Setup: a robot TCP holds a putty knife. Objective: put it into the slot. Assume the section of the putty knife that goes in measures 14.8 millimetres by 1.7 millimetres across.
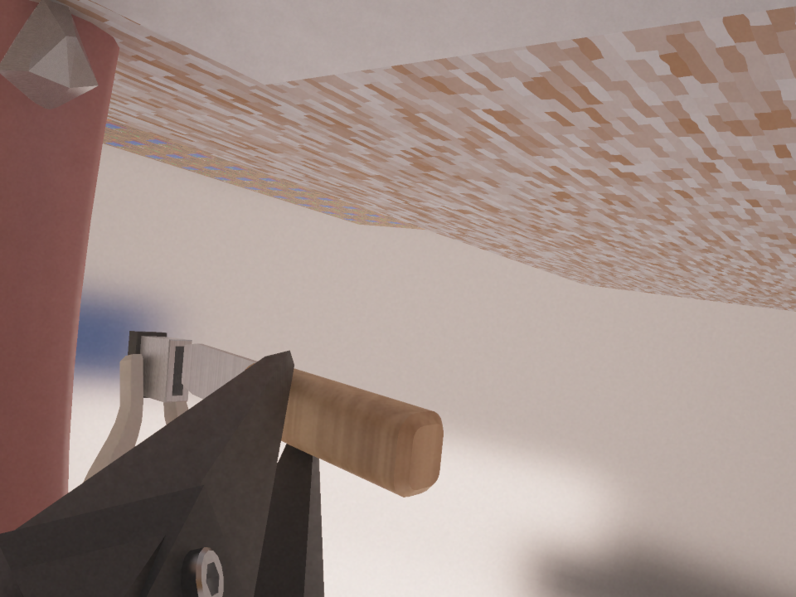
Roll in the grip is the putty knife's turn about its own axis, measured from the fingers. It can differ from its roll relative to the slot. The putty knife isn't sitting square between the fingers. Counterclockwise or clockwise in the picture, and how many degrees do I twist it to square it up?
Counterclockwise, 22°

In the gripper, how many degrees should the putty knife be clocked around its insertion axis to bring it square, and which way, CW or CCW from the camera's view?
22° CCW

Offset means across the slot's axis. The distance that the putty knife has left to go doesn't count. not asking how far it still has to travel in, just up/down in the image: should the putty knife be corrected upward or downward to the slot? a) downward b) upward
a

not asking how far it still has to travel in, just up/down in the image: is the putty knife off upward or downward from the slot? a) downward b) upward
b

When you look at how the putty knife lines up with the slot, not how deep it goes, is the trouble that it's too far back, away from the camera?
No

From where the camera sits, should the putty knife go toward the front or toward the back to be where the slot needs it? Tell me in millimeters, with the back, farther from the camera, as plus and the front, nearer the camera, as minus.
+11.4 mm

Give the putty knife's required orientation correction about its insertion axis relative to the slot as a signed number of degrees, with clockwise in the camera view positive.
2°

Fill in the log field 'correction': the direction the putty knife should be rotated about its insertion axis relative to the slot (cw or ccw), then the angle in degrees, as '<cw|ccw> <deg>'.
cw 2

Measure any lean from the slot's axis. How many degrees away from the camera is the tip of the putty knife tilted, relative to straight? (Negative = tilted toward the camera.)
-3°

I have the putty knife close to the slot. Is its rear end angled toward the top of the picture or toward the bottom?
Bottom

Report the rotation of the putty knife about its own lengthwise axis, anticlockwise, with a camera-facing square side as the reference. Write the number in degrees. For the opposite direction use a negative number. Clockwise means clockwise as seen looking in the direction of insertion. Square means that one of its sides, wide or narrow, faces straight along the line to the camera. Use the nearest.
22

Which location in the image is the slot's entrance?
(179, 370)

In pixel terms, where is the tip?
(184, 364)

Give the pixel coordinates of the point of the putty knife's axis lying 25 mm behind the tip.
(226, 380)

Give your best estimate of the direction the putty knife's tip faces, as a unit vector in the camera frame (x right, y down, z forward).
[-0.70, -0.10, 0.71]

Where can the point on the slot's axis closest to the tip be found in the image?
(216, 378)

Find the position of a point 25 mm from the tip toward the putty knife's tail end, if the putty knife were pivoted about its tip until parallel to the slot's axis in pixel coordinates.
(224, 371)

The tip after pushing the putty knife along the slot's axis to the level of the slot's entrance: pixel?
(148, 357)
